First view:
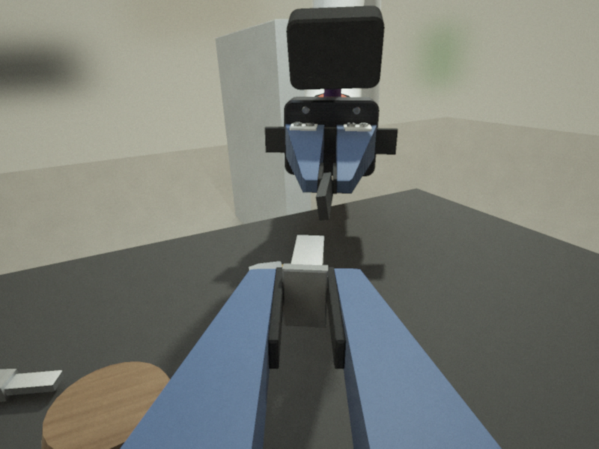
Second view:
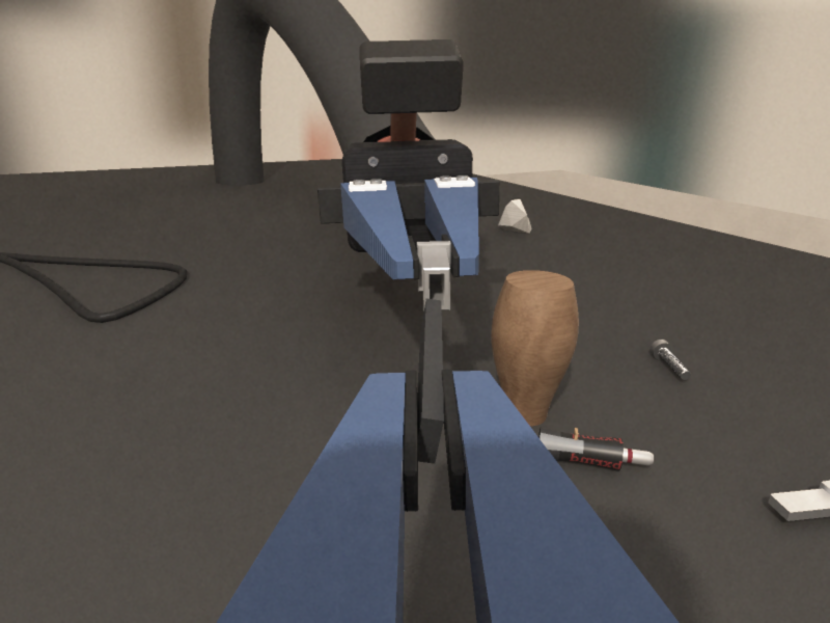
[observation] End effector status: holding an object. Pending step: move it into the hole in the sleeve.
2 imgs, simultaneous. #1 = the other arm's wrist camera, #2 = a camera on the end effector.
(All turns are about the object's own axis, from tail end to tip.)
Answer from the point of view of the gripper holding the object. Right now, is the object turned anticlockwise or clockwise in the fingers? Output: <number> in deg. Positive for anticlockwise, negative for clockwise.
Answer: -10
